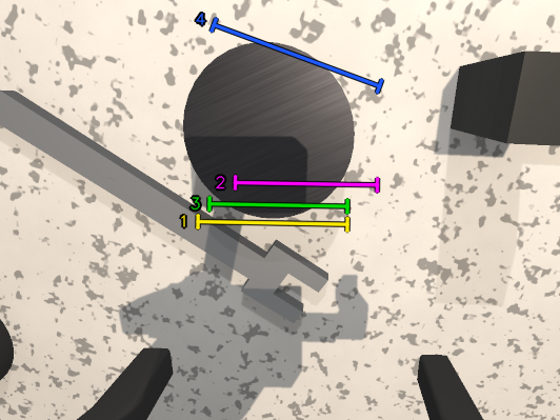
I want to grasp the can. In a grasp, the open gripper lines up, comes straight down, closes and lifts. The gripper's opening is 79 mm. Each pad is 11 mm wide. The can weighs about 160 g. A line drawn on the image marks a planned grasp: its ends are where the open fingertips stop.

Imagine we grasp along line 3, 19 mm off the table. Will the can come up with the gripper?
No
